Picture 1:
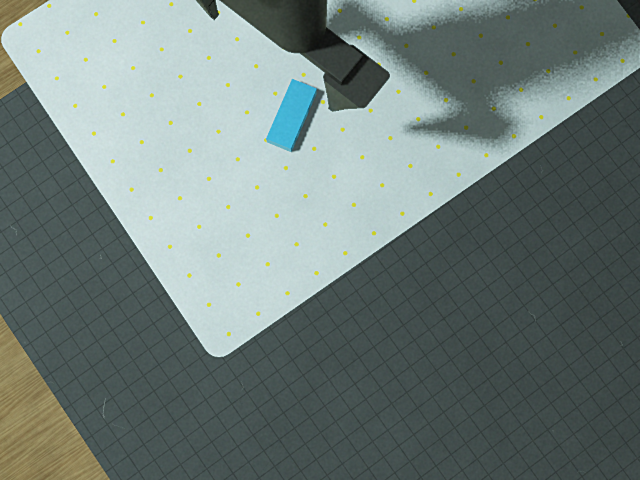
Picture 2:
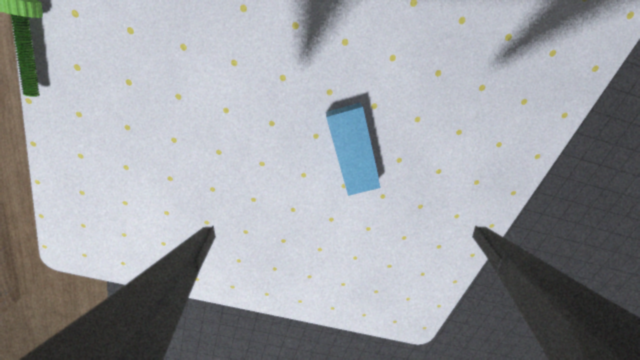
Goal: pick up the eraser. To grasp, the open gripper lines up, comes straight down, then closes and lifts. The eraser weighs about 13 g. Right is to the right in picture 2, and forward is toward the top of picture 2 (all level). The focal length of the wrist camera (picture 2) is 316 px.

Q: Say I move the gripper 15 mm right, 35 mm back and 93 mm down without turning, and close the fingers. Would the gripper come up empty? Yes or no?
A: Yes

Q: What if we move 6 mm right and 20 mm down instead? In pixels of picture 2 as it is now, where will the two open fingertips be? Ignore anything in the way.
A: (241, 205) and (467, 205)

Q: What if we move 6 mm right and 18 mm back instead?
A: (236, 265) and (479, 265)

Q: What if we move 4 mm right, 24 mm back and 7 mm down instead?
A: (237, 265) and (465, 265)

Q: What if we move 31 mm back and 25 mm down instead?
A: (237, 252) and (438, 252)

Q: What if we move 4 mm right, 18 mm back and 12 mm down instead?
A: (236, 248) and (461, 248)

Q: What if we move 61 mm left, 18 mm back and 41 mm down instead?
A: (127, 214) and (318, 213)

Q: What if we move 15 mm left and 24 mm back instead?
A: (187, 277) and (425, 277)
